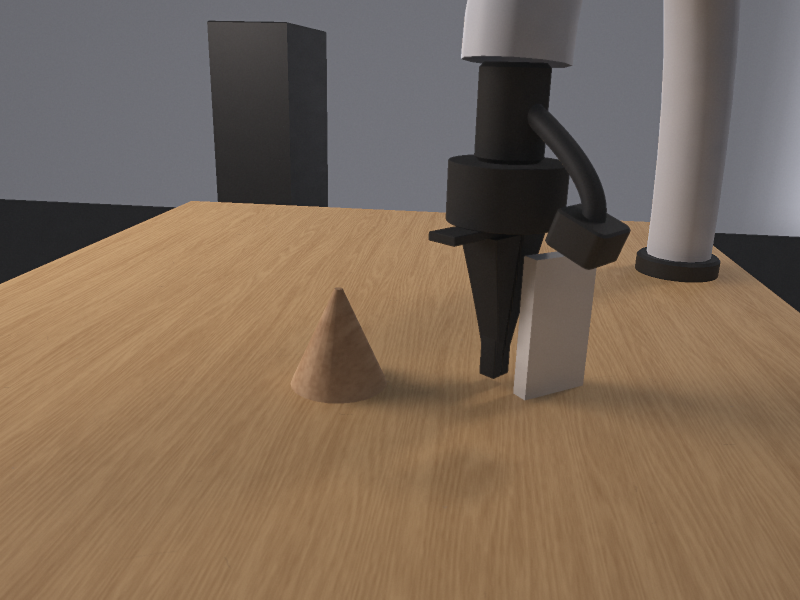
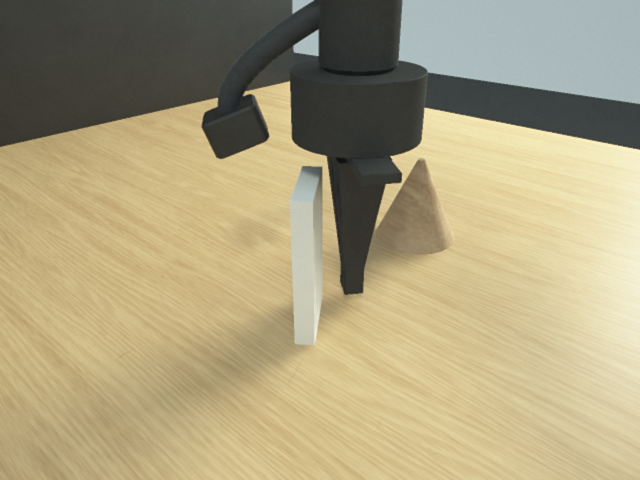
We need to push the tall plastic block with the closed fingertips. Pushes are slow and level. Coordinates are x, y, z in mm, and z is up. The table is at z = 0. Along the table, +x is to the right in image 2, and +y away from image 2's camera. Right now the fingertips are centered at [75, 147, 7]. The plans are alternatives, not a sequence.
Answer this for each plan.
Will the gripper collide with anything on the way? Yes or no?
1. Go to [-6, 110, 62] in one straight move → Yes
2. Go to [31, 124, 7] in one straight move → Yes
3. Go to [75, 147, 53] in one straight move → No
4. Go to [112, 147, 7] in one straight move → No
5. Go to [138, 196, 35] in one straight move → No
